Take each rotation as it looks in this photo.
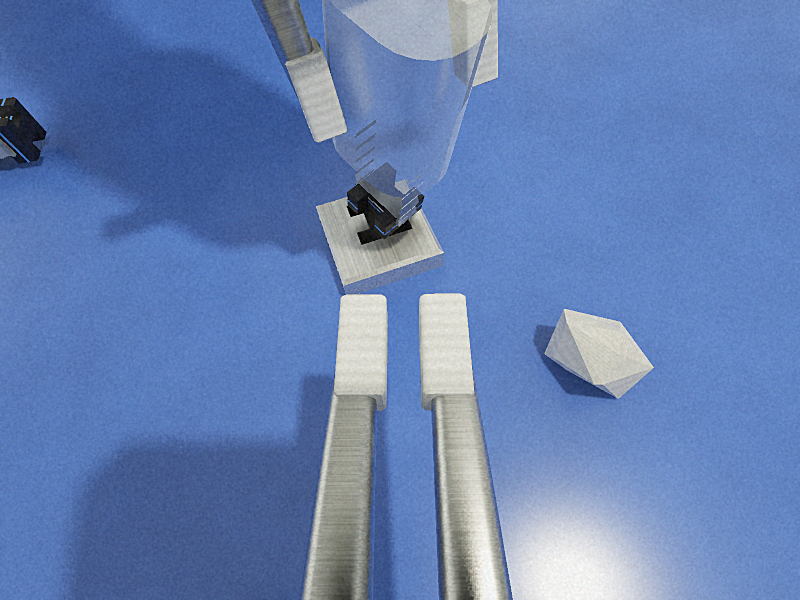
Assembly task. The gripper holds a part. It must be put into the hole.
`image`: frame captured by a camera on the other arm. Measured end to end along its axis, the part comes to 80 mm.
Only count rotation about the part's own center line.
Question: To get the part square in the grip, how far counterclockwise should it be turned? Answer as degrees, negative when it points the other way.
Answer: -24
